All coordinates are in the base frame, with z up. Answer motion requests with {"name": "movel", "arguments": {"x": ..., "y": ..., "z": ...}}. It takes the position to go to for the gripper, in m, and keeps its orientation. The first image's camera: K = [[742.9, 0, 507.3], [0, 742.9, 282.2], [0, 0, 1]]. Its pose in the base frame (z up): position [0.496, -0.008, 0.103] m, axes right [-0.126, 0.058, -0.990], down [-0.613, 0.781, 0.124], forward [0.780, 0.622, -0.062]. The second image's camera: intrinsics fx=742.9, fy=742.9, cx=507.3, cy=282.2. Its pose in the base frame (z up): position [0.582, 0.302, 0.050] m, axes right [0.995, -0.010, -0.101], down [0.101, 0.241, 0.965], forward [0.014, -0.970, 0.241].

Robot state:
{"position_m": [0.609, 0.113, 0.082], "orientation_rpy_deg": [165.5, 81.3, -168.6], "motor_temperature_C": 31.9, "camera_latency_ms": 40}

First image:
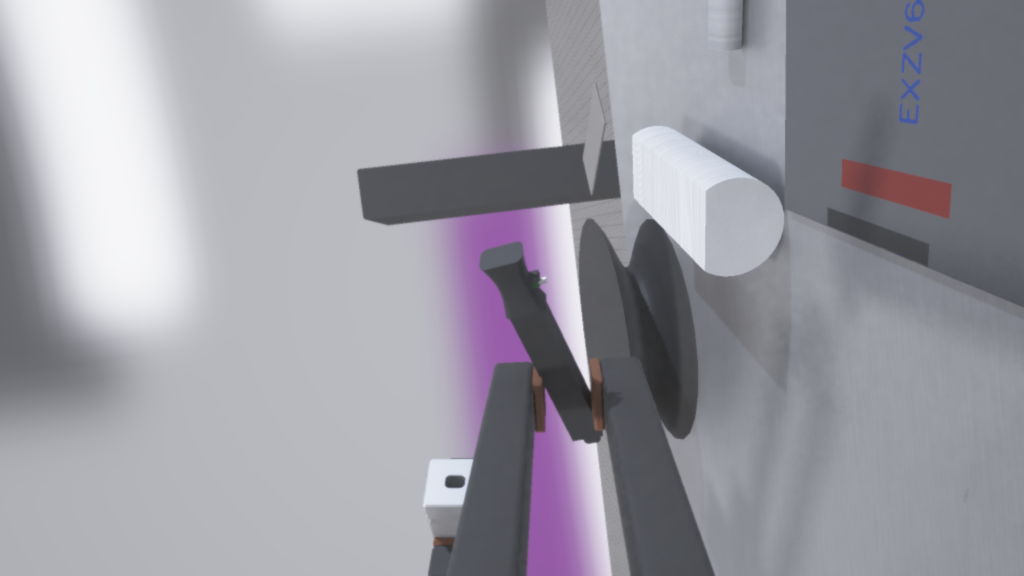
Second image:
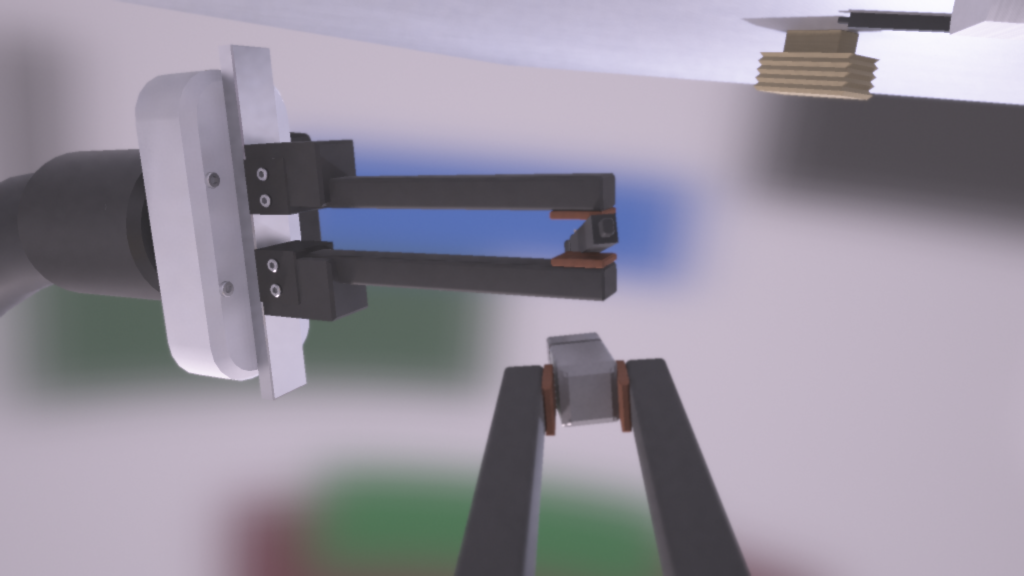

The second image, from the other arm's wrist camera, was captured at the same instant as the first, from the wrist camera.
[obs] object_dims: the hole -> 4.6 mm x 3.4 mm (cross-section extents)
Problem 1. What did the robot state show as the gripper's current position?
[0.609, 0.113, 0.082]
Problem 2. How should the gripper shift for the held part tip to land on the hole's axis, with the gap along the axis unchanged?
{"name": "movel", "arguments": {"x": 0.605, "y": 0.115, "z": 0.115}}
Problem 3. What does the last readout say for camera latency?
40 ms
